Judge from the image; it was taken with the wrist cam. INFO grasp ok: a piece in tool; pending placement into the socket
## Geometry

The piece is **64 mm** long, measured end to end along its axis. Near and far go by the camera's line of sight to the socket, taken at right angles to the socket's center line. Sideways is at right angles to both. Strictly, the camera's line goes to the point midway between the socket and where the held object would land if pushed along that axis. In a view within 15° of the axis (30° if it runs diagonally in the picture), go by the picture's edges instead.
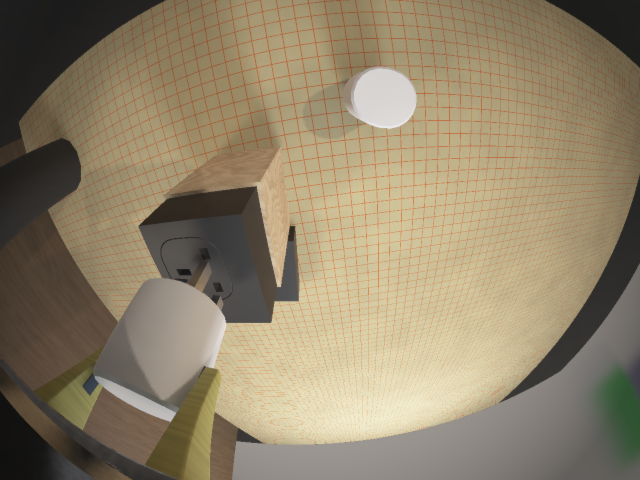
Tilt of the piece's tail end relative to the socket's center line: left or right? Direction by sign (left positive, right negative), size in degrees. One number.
1
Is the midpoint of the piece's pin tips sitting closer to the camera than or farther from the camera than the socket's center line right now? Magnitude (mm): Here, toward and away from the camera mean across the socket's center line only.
3.1 mm closer
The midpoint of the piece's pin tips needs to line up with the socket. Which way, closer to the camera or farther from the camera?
Farther
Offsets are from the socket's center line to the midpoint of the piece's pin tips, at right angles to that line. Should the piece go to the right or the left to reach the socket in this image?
The left
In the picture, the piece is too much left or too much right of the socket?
Too much right
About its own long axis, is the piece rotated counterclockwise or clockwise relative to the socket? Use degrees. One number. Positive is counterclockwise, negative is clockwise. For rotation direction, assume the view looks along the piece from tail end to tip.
-4
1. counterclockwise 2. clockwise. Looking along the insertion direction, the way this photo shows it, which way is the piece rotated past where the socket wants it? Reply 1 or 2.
2
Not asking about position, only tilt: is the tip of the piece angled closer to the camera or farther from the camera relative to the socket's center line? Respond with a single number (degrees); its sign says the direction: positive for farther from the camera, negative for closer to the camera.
-3
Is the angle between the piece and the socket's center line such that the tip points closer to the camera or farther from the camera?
Closer
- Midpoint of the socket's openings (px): (195, 272)
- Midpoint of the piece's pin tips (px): (195, 282)
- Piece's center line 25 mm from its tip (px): (176, 322)
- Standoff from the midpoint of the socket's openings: 8.8 mm
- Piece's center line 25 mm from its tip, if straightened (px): (177, 321)
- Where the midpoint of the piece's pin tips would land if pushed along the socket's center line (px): (201, 270)
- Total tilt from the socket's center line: 3 deg
